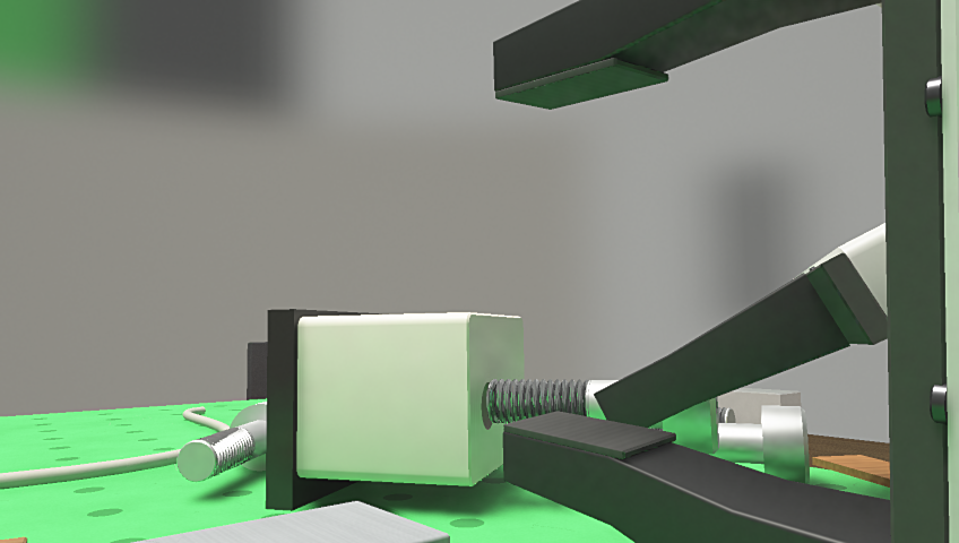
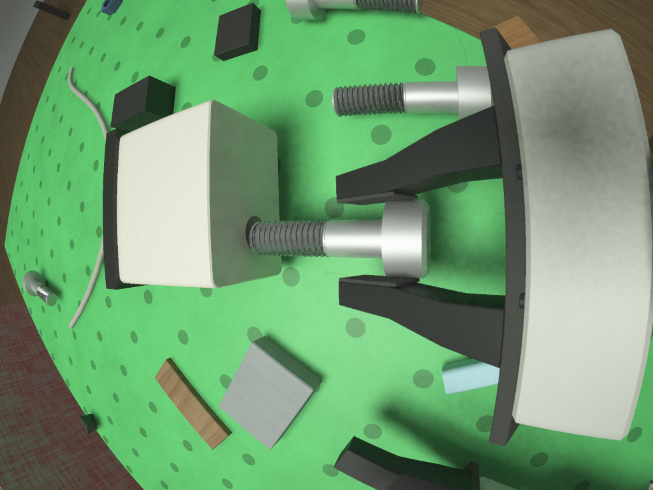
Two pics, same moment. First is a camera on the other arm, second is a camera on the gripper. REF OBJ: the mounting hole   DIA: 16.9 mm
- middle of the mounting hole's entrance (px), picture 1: (488, 405)
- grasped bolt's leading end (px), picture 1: (492, 400)
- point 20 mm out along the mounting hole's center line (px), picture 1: (542, 406)
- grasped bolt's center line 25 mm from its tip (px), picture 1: (561, 402)
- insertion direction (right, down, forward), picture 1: [-0.95, 0.04, 0.30]
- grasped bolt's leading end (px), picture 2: (258, 238)
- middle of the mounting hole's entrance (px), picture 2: (255, 233)
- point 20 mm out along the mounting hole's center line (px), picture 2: (293, 231)
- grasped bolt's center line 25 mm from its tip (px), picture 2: (307, 238)
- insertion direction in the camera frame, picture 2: [-0.93, 0.04, 0.35]
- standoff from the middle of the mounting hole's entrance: 2 mm
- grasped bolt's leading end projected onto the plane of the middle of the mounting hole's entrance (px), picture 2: (253, 238)
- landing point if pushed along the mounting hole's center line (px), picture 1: (486, 400)

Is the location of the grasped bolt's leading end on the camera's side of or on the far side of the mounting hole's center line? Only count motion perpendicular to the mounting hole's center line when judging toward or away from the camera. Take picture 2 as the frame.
camera's side

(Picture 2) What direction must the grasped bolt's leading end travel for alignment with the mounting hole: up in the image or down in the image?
up

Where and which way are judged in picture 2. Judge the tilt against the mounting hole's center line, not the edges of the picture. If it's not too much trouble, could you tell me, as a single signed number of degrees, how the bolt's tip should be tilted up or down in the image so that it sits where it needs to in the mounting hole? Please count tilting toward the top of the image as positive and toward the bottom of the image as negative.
-2.8°

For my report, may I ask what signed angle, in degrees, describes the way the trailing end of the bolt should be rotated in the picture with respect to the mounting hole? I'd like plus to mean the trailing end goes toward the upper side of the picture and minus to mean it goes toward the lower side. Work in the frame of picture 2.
+2.8°

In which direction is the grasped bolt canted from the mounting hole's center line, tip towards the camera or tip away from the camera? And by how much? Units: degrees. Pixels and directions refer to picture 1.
2.8° away

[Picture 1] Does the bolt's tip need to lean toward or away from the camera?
It needs to lean toward the camera.
